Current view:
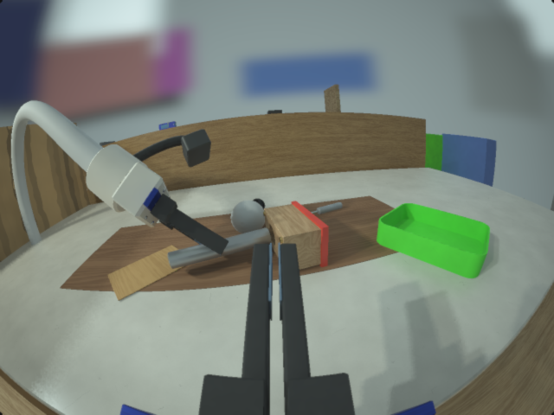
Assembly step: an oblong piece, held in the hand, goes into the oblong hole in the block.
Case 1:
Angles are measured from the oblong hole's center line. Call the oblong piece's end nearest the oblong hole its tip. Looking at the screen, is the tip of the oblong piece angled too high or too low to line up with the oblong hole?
Too high
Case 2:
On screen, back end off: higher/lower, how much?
Lower, 5°
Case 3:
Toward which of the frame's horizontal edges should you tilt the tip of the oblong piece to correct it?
Toward the bottom edge
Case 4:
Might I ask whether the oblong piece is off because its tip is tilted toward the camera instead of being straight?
No
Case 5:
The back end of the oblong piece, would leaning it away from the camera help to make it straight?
Yes
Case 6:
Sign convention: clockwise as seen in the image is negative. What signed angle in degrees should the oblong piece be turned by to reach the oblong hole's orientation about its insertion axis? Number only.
-29
